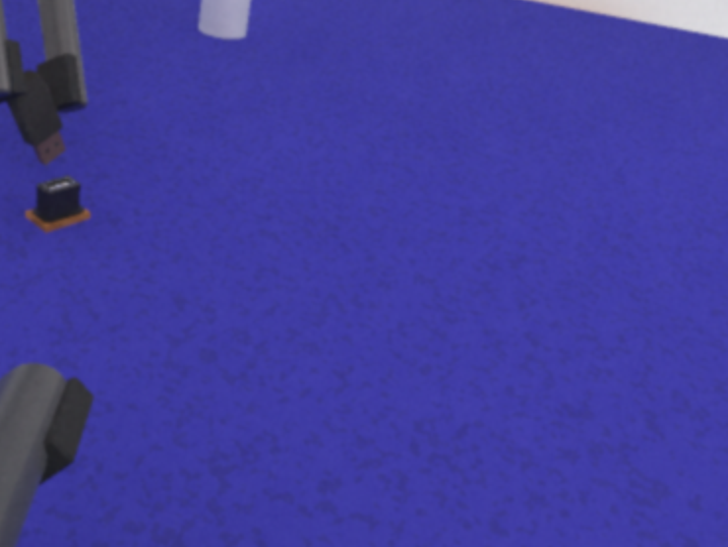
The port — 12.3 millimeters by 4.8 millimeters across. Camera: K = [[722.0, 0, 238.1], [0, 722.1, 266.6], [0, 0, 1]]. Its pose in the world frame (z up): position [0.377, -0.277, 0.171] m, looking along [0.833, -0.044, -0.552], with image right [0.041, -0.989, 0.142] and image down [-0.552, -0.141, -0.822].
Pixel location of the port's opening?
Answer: (58, 183)
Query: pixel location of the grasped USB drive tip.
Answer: (52, 156)
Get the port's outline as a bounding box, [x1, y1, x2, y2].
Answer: [43, 177, 73, 189]
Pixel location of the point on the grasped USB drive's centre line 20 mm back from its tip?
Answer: (37, 118)
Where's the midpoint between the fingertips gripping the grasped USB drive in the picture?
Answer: (34, 103)
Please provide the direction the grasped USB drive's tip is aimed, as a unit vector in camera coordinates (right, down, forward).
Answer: [0.12, 0.65, 0.75]
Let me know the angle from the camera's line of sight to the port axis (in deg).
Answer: 61.7
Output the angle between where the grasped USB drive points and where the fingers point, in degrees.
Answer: 49.2
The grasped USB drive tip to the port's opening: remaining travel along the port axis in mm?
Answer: 11.0 mm
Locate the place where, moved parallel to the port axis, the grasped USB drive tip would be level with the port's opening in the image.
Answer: (52, 179)
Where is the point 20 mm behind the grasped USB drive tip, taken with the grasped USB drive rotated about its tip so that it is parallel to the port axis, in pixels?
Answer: (52, 112)
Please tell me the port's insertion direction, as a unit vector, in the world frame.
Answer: [0.00, 0.00, -1.00]
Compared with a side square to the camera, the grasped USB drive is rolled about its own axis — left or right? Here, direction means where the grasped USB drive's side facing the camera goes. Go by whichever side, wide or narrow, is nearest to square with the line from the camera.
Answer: right
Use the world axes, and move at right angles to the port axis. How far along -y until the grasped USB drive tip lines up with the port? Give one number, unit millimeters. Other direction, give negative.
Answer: 3.2
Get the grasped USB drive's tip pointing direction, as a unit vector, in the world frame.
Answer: [0.27, -0.25, -0.93]
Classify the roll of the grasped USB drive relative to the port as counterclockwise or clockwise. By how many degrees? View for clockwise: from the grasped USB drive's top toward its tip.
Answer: Can't tell exactly from this view: somewhere between 6.0 degrees clockwise and 26.0 degrees counterclockwise. A closer look or another angle would help.
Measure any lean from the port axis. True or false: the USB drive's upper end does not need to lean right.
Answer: false
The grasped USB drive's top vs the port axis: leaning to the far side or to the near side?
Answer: near side
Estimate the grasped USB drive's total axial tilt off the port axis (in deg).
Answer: 21.4
